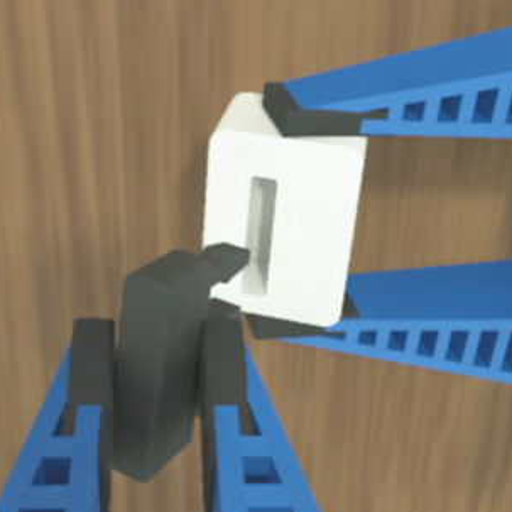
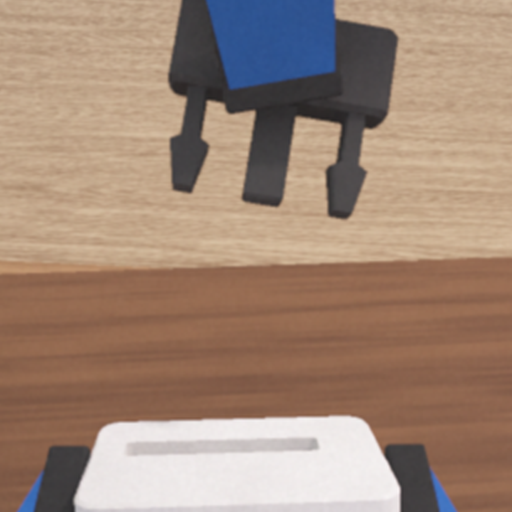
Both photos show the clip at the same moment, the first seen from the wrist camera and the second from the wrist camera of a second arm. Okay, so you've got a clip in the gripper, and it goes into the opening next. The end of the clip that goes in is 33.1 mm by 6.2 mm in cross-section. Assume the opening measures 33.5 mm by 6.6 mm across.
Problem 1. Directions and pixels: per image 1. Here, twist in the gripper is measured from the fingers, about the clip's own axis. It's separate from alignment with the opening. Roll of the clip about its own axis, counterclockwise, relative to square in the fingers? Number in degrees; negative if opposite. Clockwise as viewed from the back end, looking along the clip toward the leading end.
-7
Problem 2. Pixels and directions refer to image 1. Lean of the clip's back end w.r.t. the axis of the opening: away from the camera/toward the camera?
toward
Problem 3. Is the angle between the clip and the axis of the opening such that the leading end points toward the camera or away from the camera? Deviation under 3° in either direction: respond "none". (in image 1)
away
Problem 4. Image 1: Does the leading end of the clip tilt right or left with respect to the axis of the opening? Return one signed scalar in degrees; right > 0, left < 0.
19
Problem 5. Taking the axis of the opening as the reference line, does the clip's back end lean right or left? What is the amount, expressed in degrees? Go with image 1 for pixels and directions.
left, 19°
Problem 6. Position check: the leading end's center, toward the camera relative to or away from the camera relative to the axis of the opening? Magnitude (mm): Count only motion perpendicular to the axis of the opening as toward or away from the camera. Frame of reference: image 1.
toward, 7 mm
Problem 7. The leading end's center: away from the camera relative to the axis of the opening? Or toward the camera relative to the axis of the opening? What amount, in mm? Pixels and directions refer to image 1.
toward, 7 mm
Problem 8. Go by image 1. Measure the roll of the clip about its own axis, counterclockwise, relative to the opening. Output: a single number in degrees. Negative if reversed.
0
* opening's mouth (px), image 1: (258, 238)
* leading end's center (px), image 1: (226, 315)
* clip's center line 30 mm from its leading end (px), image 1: (141, 377)
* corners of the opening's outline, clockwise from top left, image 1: (250, 174), (278, 179), (266, 298), (240, 293)
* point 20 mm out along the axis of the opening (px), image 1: (243, 283)
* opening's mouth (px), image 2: (222, 446)
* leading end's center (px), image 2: (261, 201)
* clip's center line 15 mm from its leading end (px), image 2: (275, 115)
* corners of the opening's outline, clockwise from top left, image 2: (126, 441), (316, 436), (321, 450), (122, 456)
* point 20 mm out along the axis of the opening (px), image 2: (220, 333)
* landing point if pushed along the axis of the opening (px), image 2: (262, 446)
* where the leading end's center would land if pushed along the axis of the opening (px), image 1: (263, 213)
